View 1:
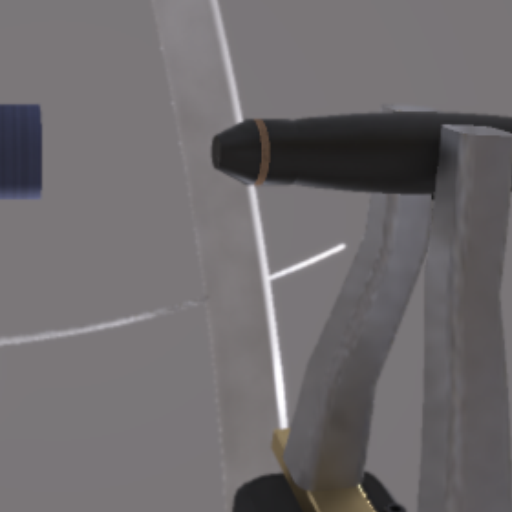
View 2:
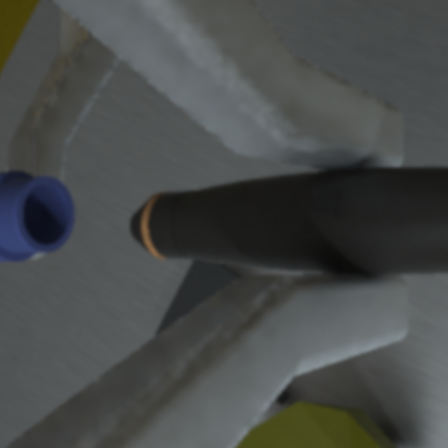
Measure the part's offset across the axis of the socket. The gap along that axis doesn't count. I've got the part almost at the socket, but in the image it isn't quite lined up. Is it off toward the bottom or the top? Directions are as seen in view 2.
bottom
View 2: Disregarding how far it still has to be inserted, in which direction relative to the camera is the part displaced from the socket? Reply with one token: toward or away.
toward
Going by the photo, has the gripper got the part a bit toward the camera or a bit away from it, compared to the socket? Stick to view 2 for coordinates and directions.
A bit toward the camera, 1 mm.
